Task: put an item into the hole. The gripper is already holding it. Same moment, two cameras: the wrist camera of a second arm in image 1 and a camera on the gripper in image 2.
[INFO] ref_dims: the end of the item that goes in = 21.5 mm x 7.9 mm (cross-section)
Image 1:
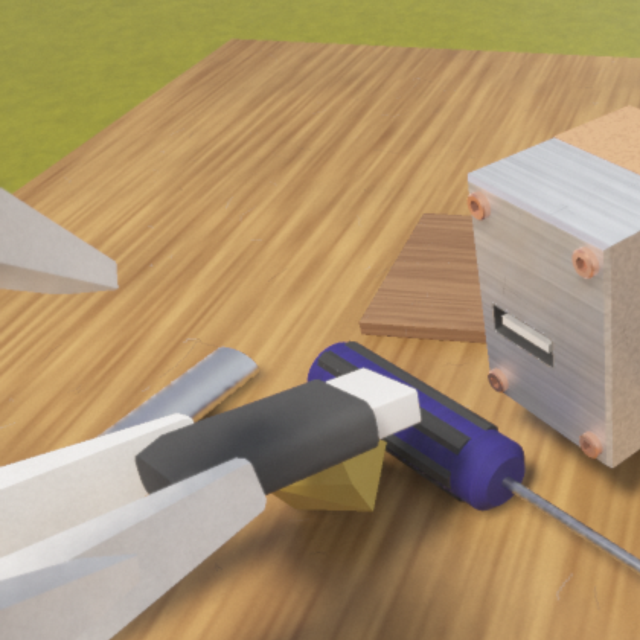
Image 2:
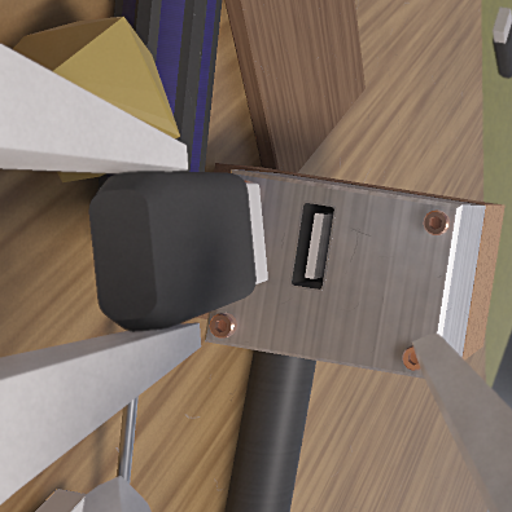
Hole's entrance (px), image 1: [522, 335]
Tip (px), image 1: [392, 394]
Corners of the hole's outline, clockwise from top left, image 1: [492, 303], [552, 340], [553, 368], [495, 330]
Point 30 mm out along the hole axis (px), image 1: [422, 392]
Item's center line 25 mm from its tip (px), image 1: [290, 434]
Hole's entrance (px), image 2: [312, 246]
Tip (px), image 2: [245, 233]
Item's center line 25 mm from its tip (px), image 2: [197, 241]
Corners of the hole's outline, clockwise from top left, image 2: [304, 202], [334, 207], [321, 289], [291, 284]
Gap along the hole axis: 35.1 mm
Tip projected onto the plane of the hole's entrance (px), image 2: [315, 229]
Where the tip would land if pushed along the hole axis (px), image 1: [511, 328]

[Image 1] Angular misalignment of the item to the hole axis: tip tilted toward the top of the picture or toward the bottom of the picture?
Down

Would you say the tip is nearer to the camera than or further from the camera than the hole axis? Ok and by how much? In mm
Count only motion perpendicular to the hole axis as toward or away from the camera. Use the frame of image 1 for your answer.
3.3 mm further

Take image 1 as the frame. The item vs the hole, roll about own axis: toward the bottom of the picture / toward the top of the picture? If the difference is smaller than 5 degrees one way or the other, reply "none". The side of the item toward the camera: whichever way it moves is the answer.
Up

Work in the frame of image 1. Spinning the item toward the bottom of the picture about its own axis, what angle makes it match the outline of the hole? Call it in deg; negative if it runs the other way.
14

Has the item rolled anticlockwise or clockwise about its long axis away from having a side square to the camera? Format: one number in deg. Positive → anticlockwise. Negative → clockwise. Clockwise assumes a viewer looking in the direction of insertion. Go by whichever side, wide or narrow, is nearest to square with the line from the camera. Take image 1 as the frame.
-26

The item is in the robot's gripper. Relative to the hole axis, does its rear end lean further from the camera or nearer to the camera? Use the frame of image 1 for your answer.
Nearer

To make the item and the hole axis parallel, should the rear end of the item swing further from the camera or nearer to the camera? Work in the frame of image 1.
Further
